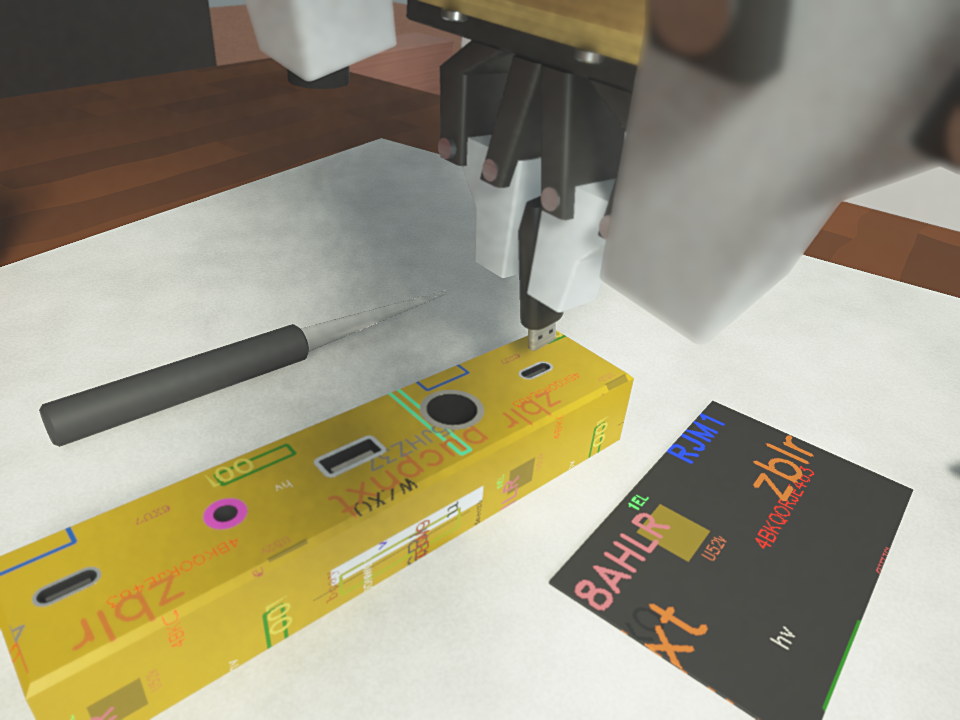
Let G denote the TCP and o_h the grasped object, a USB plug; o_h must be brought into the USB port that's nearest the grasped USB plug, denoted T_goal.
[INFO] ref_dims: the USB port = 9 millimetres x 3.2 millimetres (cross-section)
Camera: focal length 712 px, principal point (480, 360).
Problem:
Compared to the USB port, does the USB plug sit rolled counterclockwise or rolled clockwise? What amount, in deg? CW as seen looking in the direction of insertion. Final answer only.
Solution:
0°

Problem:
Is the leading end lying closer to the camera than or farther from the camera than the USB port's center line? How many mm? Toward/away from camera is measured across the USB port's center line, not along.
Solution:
Closer, 0.3 mm

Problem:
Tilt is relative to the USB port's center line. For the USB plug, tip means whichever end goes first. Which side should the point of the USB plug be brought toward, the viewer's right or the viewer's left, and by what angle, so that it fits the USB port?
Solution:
The viewer's left, 7°

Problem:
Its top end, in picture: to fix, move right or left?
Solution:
right

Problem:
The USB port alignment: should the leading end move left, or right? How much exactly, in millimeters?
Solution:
Left, 0.6 mm
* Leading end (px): (542, 343)
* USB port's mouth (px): (535, 370)
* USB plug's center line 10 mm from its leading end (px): (541, 308)
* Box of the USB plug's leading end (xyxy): [528, 335, 555, 351]
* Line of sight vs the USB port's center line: 56°
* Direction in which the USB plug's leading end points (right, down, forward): [0.05, 0.81, 0.59]
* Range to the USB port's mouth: 17.7 cm
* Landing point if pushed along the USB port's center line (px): (538, 371)
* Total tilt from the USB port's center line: 7°
